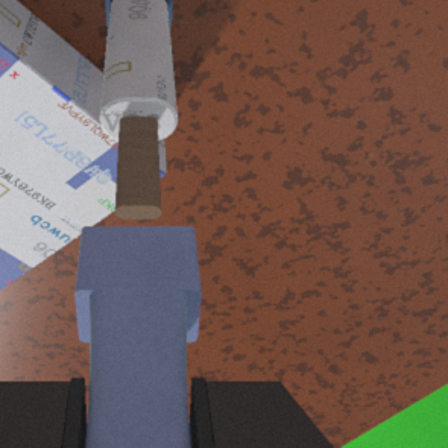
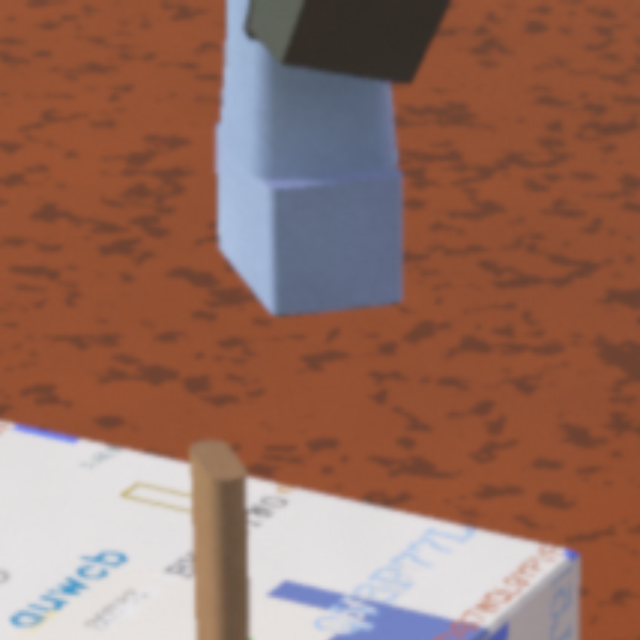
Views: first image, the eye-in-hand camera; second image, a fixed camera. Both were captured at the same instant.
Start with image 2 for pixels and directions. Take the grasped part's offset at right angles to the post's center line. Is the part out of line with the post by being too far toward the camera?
No
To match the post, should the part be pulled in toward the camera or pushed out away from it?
Pulled in
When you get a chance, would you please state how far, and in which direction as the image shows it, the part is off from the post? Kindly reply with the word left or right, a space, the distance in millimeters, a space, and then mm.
right 7.0 mm
